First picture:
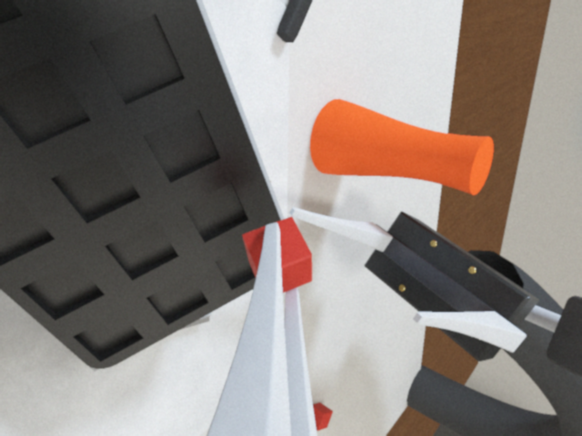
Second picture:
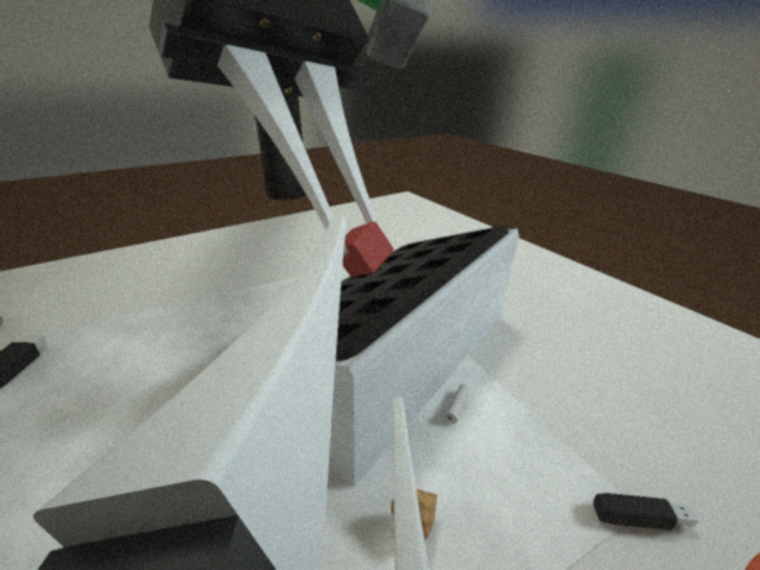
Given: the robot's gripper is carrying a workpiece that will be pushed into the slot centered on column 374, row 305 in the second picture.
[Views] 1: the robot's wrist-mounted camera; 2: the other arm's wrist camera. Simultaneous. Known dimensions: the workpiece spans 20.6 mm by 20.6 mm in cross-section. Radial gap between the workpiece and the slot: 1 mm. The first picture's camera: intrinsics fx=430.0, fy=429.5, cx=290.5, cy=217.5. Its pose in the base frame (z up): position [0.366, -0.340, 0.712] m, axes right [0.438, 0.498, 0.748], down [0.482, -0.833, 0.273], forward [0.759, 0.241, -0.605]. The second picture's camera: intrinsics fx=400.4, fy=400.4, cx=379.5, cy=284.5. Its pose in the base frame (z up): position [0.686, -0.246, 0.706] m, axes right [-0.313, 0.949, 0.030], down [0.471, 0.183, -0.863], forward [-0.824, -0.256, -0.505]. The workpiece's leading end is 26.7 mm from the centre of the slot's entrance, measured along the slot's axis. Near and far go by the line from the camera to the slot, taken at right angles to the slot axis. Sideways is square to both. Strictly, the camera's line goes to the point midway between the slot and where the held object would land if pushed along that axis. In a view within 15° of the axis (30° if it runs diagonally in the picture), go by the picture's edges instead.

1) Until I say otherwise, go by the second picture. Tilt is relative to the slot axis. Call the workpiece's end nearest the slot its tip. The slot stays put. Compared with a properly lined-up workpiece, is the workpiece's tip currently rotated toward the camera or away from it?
The tip is rotated 8° away from the camera.

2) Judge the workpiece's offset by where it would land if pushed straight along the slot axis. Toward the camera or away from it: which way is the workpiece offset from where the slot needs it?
Toward

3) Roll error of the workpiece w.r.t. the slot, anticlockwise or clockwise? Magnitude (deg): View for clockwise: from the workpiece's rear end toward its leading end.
6° clockwise

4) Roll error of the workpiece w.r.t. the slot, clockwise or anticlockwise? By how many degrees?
6° clockwise

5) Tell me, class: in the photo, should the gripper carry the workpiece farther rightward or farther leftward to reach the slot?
It should carry it farther leftward.

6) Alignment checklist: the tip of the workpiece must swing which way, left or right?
left

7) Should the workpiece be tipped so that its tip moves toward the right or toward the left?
Its tip should move toward the left.
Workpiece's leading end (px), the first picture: (269, 238)
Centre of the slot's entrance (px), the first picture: (217, 213)
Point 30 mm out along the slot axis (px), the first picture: (240, 253)
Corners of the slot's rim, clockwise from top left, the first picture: (183, 206), (231, 182), (248, 220), (204, 243)
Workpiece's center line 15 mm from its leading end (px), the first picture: (283, 268)
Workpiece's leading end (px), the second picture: (372, 263)
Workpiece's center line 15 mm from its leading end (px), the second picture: (357, 242)
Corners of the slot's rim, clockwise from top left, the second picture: (349, 314), (372, 298), (399, 296), (377, 313)
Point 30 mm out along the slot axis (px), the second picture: (358, 259)
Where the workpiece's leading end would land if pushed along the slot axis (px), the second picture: (387, 307)
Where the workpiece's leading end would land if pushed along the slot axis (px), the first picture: (246, 205)
